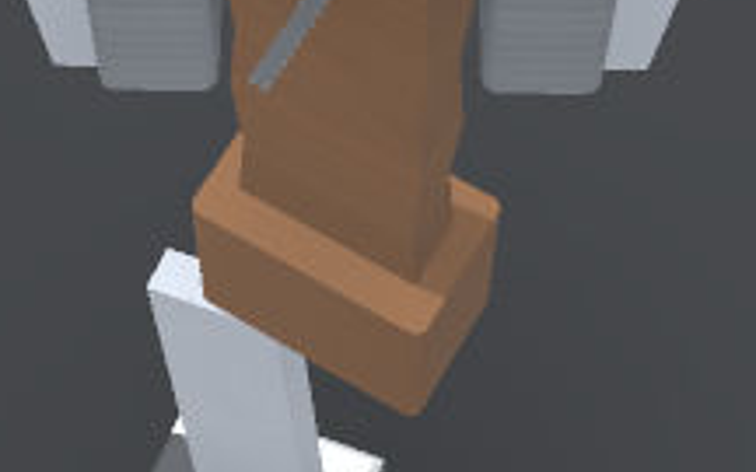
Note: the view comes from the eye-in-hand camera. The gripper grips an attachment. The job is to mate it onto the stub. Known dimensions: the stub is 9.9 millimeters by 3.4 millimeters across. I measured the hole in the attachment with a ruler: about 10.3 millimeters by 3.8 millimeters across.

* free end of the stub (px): [220, 289]
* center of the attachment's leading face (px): [345, 296]
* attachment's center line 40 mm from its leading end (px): [346, 22]
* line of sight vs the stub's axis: 29°
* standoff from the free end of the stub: 3.6 mm
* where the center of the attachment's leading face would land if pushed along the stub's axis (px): [348, 320]
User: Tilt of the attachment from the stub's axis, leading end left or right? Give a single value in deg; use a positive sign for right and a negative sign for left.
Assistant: -3
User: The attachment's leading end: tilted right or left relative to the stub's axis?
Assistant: left
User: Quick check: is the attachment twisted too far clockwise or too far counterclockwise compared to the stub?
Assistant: clockwise
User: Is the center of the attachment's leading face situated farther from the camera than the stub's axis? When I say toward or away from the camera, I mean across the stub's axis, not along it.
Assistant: no
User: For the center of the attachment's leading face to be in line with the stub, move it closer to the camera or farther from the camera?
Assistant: farther
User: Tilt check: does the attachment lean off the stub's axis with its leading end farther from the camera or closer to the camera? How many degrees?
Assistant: farther, 6°
